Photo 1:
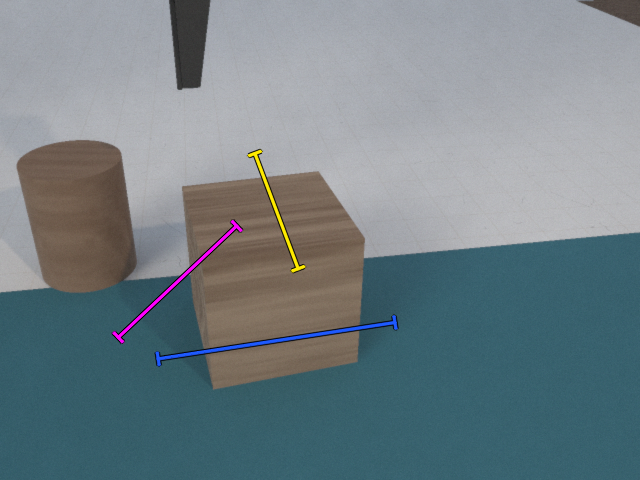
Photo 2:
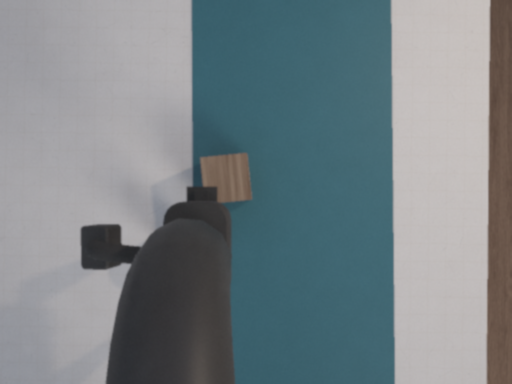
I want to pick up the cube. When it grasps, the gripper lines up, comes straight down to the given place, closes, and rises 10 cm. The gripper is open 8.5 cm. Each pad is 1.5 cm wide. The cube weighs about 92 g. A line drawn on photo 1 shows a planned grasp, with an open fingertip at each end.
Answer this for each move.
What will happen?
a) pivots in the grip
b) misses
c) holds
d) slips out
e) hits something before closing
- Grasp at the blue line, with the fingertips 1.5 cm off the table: c
